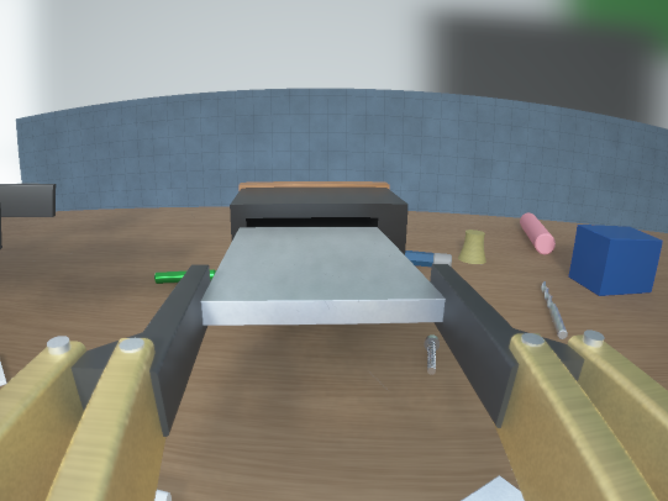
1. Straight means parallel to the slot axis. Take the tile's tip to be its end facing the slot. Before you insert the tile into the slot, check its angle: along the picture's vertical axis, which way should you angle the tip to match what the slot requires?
Up

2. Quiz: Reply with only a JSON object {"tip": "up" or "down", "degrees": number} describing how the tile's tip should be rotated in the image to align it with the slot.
{"tip": "up", "degrees": 2.7}

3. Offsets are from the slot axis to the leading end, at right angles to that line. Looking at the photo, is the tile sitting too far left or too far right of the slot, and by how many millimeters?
Too far left, 2.3 mm
